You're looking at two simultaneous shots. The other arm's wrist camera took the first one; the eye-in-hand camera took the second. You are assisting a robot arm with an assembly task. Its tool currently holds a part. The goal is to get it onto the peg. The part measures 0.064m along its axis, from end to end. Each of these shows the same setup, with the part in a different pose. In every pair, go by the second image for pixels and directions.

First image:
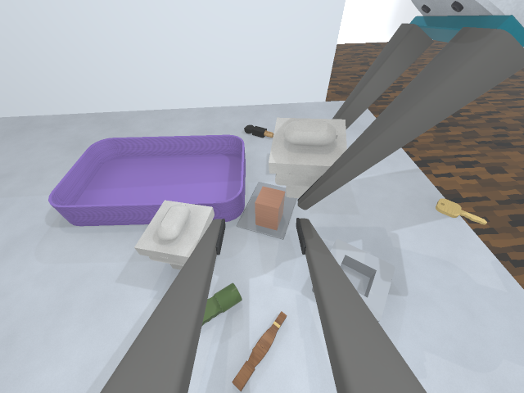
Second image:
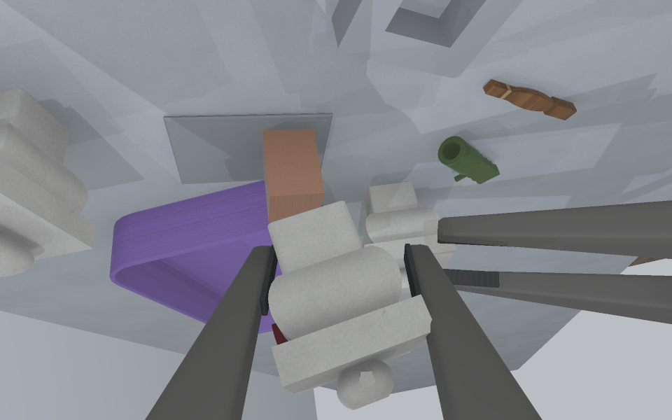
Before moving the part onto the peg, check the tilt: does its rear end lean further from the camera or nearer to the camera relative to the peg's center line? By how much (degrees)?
3° further
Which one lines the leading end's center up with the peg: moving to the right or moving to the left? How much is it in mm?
4.2 mm left
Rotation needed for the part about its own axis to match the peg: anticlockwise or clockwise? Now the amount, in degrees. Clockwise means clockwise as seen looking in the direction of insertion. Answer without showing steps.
9° clockwise
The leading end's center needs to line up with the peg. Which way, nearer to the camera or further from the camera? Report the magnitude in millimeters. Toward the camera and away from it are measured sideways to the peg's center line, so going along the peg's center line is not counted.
29.6 mm further
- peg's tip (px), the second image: [295, 208]
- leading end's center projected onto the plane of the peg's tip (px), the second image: [300, 172]
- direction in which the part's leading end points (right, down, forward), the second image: [-0.33, -0.86, 0.40]

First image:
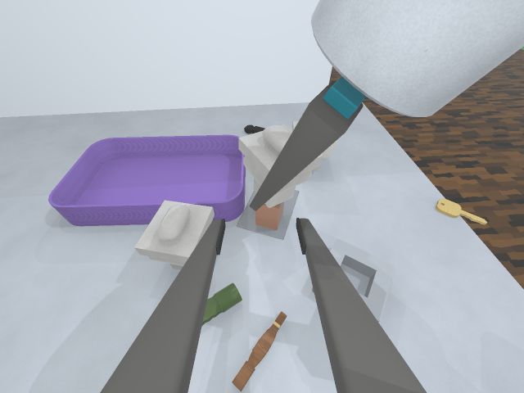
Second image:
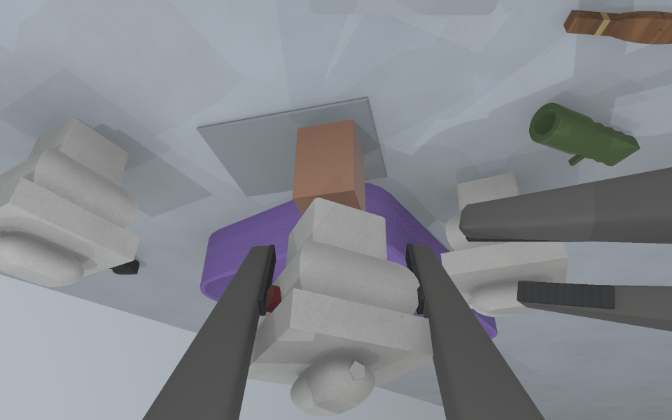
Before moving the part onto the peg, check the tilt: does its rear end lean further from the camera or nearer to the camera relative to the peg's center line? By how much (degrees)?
4° nearer
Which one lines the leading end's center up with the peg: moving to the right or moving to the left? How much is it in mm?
2.1 mm left
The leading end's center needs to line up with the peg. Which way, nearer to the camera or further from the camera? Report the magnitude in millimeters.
4.0 mm further
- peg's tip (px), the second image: [330, 211]
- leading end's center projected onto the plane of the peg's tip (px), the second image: [336, 205]
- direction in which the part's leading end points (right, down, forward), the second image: [0.03, -0.80, 0.59]

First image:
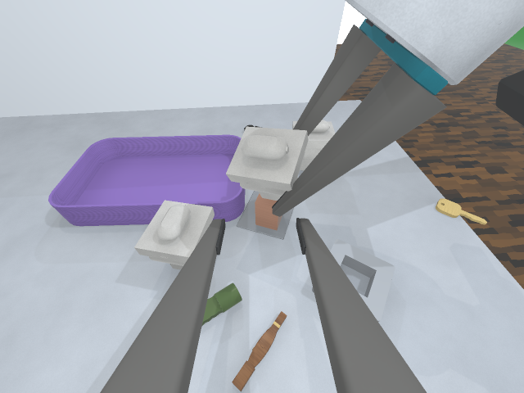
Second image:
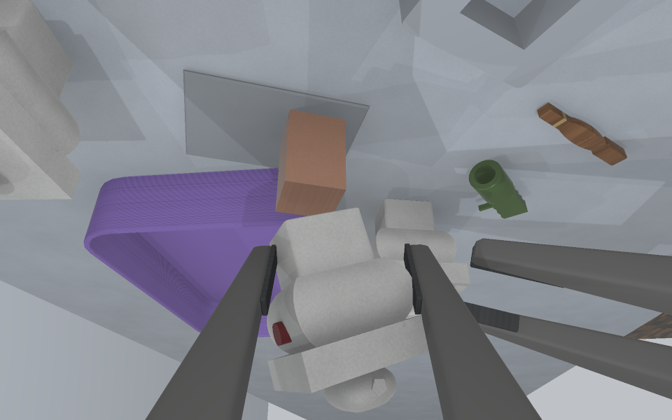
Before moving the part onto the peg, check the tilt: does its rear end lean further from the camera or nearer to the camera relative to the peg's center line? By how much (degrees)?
13° further
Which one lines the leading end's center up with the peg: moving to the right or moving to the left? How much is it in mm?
1.5 mm left
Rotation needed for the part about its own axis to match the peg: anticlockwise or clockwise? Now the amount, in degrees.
2° anticlockwise
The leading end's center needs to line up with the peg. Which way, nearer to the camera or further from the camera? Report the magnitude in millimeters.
8.5 mm further
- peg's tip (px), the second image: [309, 201]
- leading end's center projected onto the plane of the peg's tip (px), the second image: [313, 190]
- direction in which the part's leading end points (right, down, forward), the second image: [-0.28, -0.92, 0.26]

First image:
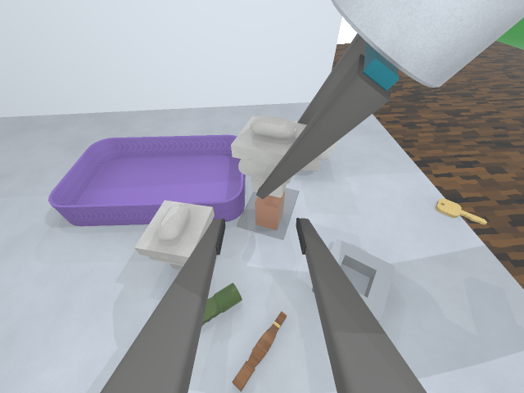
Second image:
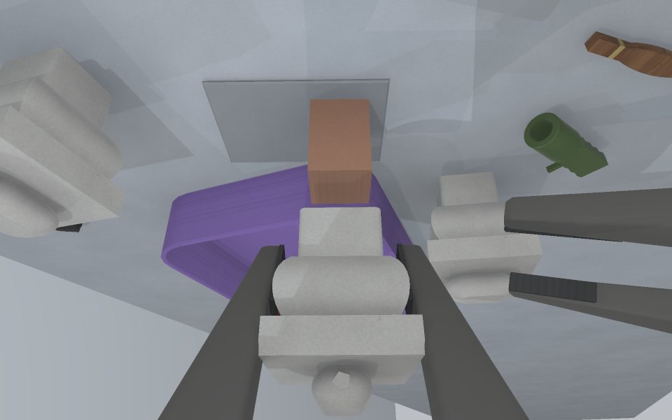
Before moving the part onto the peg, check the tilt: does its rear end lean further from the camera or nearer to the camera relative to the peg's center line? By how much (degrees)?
0°
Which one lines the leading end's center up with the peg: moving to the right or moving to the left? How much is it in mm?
0.0 mm
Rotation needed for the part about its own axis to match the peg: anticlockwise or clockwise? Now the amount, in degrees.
0°
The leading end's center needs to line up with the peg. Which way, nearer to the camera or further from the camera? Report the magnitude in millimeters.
0.0 mm
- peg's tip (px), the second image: [340, 187]
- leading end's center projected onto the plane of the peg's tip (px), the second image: [340, 187]
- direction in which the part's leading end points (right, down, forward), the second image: [0.00, -0.86, 0.50]

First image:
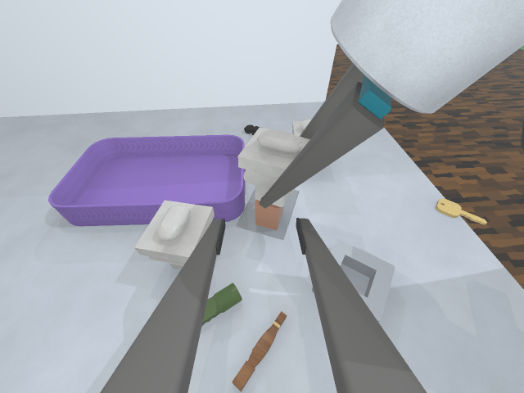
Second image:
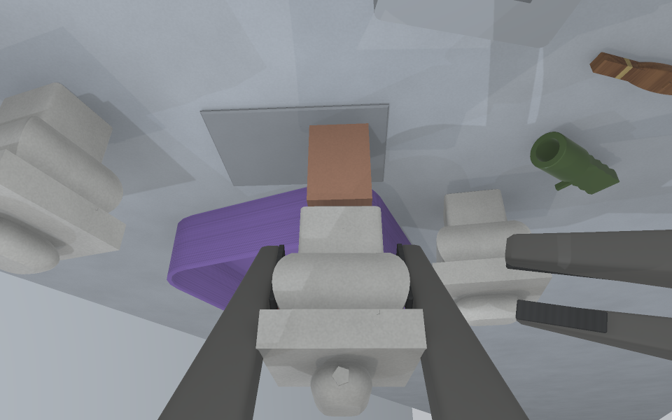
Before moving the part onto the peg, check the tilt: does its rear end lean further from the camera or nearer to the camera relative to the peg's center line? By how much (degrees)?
3° nearer
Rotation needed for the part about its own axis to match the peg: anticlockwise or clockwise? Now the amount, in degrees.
2° anticlockwise
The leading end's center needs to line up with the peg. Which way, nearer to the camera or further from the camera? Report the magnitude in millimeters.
2.7 mm further
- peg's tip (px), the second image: [340, 215]
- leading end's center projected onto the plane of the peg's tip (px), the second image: [340, 212]
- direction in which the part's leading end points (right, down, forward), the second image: [0.00, -0.84, 0.54]
